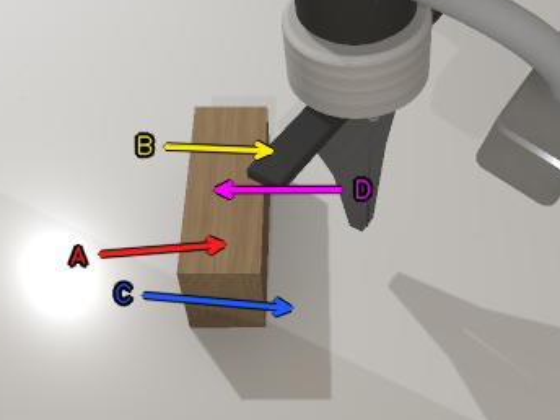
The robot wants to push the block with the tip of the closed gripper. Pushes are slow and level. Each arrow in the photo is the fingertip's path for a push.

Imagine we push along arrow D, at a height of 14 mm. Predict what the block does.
It slides, and turns counterclockwise by about 35° (seen from above).
